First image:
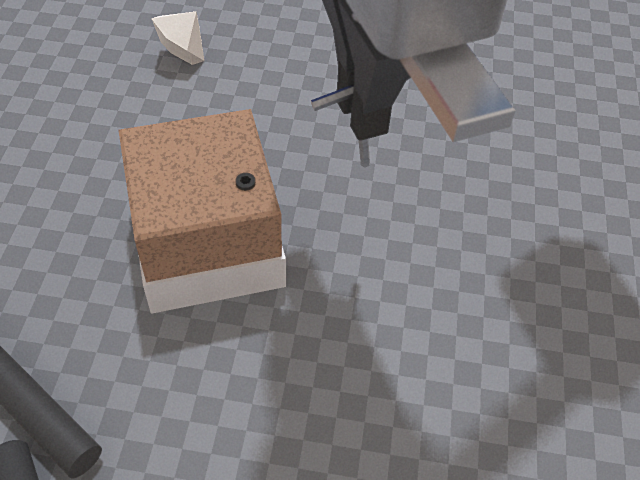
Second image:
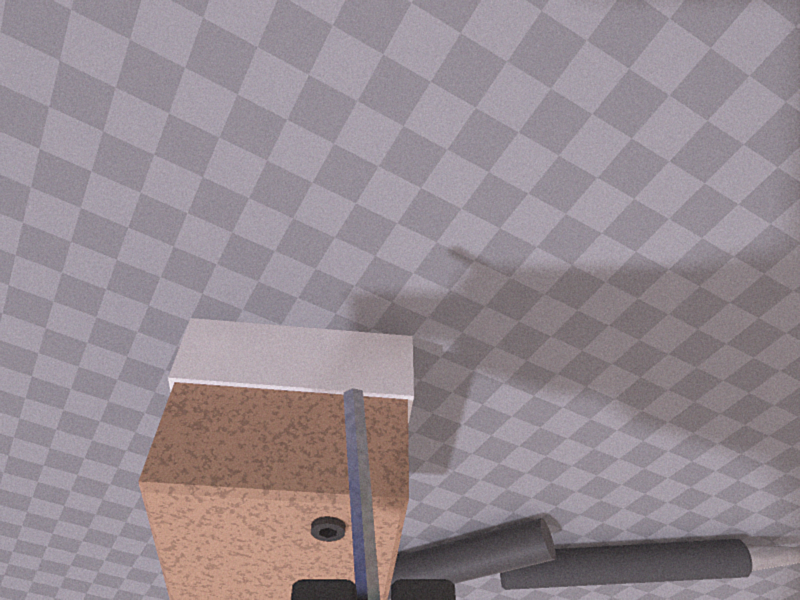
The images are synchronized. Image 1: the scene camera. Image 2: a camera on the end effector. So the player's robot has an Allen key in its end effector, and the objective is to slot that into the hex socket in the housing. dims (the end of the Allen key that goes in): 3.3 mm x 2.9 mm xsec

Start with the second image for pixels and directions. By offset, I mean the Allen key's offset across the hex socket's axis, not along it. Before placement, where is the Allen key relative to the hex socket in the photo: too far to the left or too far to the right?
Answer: It's too far to the right.
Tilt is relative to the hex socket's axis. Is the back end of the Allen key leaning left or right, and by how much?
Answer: Right, 7.4°
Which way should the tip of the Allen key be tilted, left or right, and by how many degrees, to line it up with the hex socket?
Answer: Right, 7.4 degrees
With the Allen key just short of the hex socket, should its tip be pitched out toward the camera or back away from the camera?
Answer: Back away from the camera
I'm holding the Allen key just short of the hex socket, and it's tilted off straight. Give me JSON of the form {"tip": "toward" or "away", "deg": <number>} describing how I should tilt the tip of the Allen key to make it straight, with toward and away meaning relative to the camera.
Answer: {"tip": "away", "deg": 9.7}
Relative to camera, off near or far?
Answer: Near
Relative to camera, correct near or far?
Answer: Far
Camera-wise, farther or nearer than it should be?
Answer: Nearer
